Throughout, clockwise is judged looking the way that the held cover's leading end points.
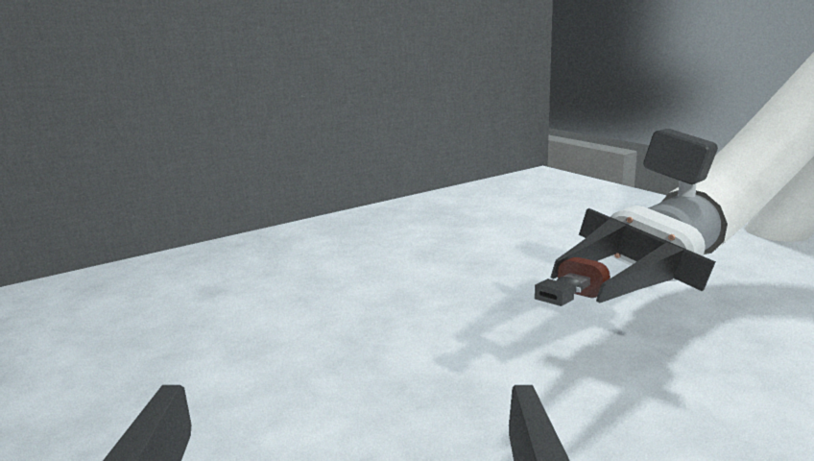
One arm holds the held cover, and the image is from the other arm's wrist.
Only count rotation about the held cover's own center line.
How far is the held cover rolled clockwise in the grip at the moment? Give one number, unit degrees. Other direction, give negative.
14
